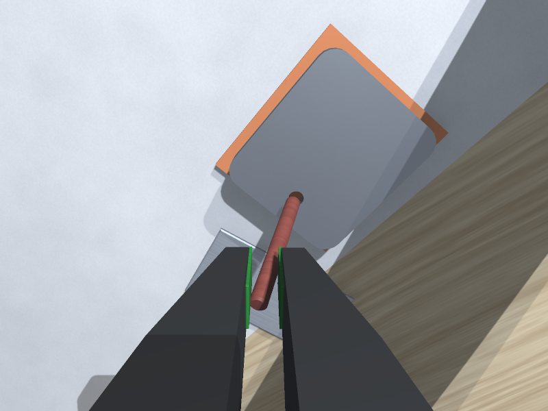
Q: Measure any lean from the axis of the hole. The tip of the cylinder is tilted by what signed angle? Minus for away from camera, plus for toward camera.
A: +11°
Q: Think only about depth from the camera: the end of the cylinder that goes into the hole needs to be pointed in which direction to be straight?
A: Away from the camera
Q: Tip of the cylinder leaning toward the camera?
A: Yes
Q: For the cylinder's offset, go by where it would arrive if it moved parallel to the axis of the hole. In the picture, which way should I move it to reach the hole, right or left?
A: right
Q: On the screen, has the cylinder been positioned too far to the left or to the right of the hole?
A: It has been positioned too far to the left.
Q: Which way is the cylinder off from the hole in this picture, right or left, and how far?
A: Left, 1.0 mm
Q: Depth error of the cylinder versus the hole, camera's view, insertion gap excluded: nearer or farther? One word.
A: nearer
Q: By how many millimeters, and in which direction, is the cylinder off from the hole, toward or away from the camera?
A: 1.2 mm toward the camera
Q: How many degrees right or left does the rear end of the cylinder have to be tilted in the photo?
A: 9° right.
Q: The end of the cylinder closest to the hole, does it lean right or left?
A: It leans right.
